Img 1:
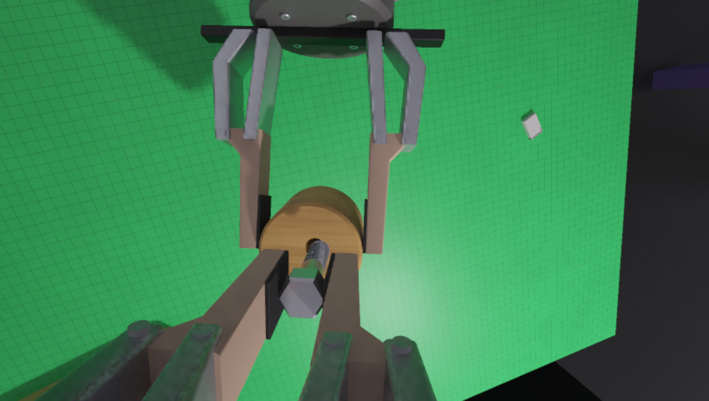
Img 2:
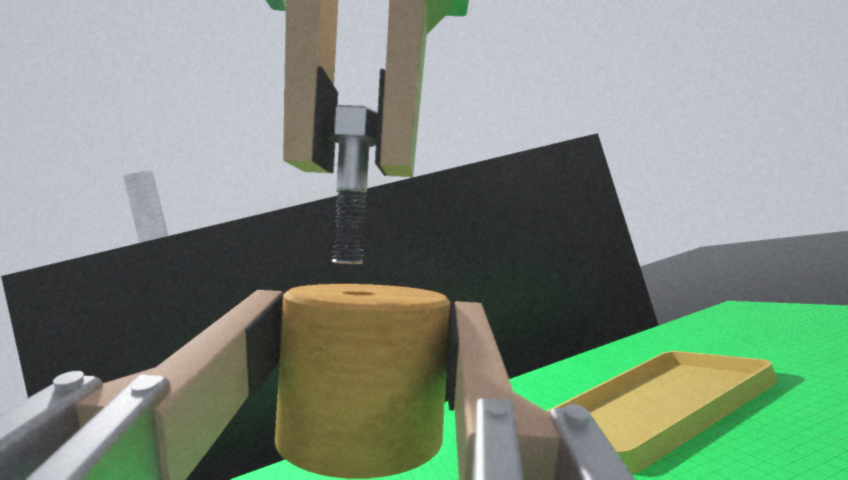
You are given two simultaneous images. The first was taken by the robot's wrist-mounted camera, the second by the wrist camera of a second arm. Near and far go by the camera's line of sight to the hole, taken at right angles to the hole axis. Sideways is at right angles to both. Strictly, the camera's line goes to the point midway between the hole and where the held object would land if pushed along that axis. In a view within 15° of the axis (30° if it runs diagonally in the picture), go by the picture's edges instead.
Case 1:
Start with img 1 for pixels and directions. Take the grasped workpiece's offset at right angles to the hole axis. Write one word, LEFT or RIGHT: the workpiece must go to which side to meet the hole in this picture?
LEFT
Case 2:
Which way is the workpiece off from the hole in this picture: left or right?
right
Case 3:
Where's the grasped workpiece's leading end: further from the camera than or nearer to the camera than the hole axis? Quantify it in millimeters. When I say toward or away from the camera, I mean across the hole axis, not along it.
4.0 mm nearer
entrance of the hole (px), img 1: (315, 248)
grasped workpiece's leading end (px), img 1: (319, 249)
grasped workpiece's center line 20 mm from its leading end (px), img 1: (313, 266)
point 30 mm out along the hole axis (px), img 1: (305, 273)
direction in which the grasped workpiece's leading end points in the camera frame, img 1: [0.05, -0.22, 0.97]
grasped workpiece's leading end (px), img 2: (347, 262)
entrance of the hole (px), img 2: (358, 293)
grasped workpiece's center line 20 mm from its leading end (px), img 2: (351, 200)
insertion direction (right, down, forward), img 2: [-0.05, 1.00, -0.01]
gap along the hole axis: 9.8 mm
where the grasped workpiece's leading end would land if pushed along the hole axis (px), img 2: (345, 293)
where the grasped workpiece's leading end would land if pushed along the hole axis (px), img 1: (322, 242)
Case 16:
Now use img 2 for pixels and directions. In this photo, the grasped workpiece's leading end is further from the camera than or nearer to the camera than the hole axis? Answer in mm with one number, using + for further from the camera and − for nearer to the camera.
-2.3
